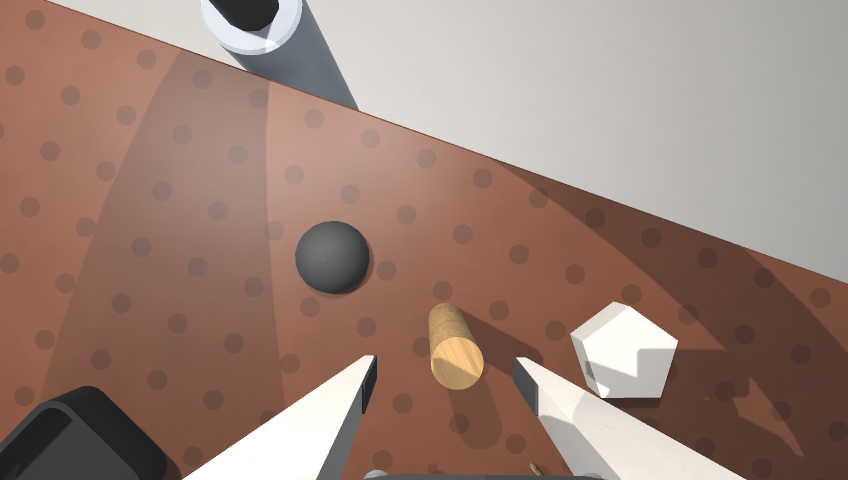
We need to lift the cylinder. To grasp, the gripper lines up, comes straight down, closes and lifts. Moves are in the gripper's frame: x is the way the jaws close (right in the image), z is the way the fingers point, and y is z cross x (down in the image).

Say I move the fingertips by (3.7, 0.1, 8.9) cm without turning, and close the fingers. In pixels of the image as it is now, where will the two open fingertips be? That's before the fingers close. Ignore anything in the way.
(447, 325) and (534, 326)

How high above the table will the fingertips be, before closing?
8.0 cm

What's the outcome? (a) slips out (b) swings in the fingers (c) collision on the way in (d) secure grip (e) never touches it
c

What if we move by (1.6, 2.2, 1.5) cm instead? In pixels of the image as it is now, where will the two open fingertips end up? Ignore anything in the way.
(413, 401) and (537, 403)

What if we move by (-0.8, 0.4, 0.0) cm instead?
(359, 376) and (494, 377)

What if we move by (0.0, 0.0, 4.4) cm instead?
(387, 340) and (493, 341)

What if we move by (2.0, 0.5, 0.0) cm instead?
(421, 377) and (557, 379)
